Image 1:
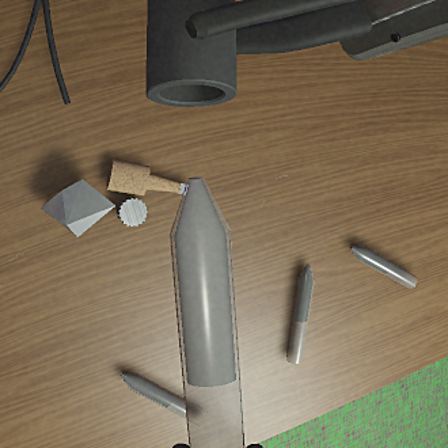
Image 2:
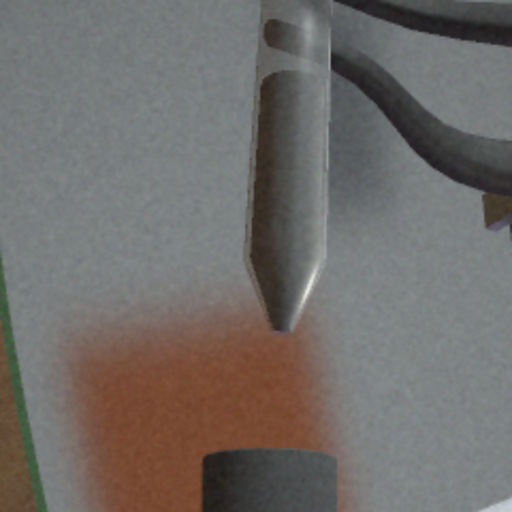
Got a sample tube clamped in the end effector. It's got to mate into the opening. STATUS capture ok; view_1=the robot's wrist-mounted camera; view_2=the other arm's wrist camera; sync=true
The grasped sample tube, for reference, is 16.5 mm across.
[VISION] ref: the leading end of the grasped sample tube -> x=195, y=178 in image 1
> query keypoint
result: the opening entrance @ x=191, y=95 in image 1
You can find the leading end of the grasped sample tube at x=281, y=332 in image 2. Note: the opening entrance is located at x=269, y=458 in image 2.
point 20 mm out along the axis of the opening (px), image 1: x=191, y=162
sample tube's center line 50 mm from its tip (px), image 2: x=291, y=113
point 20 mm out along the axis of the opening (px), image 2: x=270, y=356
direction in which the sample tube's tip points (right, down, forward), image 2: [-0.03, 0.99, -0.17]
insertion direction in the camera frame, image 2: [0.00, 0.97, -0.22]
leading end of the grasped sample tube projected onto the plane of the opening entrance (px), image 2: x=280, y=458
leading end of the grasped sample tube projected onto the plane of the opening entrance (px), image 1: x=195, y=93
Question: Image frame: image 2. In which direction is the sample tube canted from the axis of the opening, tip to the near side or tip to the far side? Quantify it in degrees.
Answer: far side, 3°
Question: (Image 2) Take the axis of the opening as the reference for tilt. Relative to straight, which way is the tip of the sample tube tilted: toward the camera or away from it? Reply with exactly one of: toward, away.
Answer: away
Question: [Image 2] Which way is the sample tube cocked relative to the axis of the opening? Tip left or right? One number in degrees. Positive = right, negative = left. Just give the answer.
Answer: -2
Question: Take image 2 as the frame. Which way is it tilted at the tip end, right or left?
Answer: left
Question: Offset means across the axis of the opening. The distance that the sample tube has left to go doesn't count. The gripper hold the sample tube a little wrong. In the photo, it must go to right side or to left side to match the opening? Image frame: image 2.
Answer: Left side
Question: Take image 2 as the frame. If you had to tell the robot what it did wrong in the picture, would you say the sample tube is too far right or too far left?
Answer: I'd say it's too far right.
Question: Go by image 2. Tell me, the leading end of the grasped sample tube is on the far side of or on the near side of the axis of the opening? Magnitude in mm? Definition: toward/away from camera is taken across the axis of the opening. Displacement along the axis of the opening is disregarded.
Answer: near side, 0.2 mm
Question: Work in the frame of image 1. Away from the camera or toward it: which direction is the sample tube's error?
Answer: Toward the camera.
